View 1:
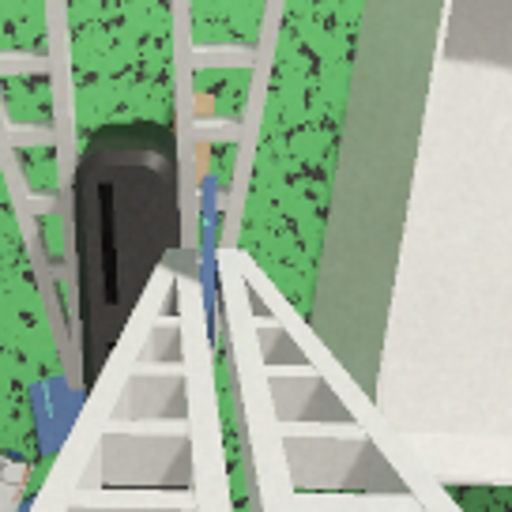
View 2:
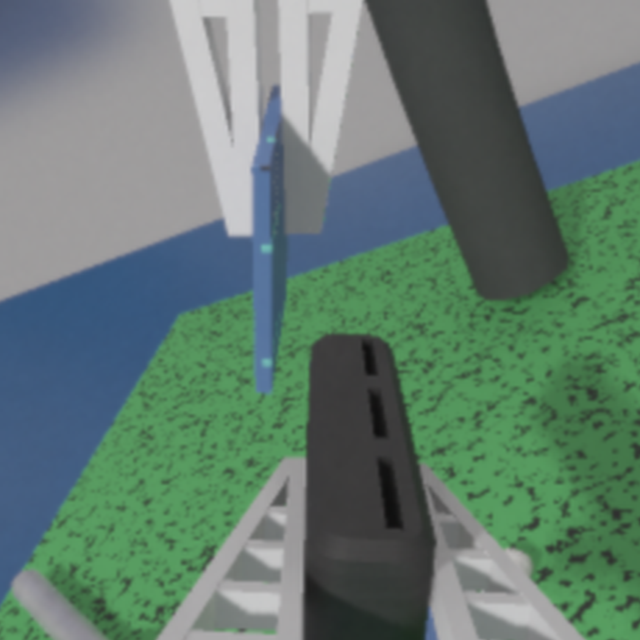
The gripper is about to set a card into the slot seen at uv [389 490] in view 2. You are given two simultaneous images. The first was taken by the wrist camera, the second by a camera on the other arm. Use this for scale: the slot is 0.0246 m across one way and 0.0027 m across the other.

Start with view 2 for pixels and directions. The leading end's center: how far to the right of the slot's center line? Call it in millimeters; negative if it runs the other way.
-19
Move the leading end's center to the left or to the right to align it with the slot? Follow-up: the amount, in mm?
right, 19 mm
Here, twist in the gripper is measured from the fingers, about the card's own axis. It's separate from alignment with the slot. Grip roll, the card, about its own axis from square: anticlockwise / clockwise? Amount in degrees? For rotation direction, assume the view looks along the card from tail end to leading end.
clockwise, 1°
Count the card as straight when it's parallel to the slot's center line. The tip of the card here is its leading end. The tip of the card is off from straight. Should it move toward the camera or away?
toward
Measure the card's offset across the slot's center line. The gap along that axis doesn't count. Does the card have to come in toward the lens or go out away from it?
out
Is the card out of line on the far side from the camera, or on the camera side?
On the camera side, 9 mm.
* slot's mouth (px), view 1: (108, 244)
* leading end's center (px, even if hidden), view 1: (208, 250)
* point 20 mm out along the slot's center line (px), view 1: (98, 283)
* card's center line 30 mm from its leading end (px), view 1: (208, 259)
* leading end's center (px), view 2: (272, 340)
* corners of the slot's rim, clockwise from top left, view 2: (376, 456), (392, 457), (404, 529), (386, 528)
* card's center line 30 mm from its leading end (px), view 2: (271, 137)
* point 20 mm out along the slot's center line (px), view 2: (399, 374)
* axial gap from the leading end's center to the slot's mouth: 27 mm
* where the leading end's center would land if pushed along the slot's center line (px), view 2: (267, 510)
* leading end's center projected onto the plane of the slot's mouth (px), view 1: (209, 201)
